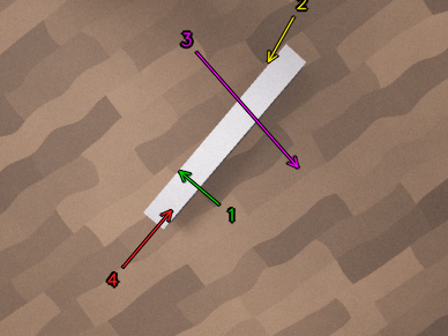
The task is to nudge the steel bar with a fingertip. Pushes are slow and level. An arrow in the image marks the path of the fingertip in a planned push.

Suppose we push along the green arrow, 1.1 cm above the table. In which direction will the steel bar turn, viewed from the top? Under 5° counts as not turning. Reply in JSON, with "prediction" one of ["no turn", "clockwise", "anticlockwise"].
{"prediction": "clockwise"}
